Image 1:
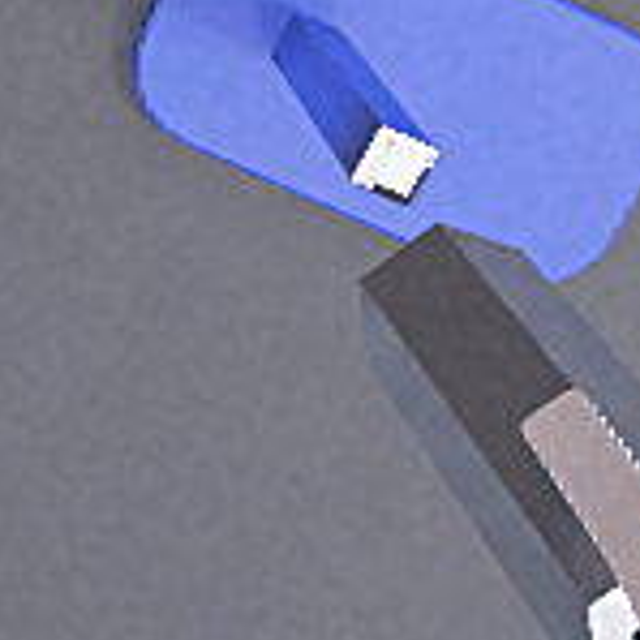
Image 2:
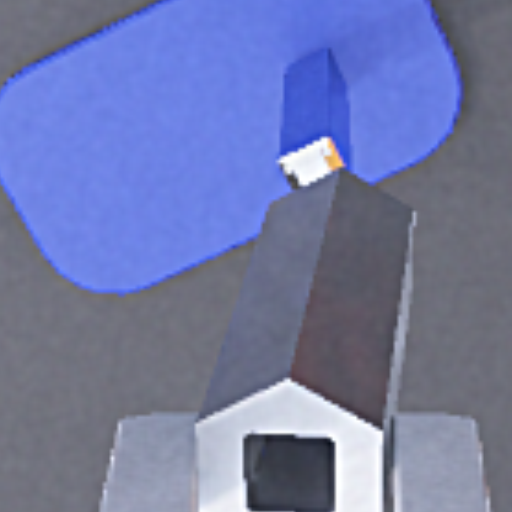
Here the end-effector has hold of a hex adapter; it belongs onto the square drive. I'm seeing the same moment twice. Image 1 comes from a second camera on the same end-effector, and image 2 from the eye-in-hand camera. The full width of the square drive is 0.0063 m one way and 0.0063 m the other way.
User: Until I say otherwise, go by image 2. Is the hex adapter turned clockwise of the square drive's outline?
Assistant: Yes.
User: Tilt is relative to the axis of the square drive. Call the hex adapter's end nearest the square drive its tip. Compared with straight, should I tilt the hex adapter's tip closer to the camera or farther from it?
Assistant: Farther from the camera.
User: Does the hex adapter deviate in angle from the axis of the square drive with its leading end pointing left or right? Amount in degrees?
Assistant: Right, 6°
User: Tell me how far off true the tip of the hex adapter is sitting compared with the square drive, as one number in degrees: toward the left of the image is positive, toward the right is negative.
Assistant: -6°
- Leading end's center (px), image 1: x=442, y=305
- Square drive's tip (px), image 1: x=399, y=172
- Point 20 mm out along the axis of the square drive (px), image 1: x=462, y=259
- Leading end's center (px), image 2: x=341, y=244
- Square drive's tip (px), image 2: x=315, y=178
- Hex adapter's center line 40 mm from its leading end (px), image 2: x=294, y=451
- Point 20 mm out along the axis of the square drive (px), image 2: x=314, y=244
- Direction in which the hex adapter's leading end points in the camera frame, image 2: [0.09, -0.48, 0.87]
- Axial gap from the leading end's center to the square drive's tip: 29 mm
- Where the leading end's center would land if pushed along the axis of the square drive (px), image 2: x=338, y=148
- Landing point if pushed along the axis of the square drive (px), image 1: x=355, y=174
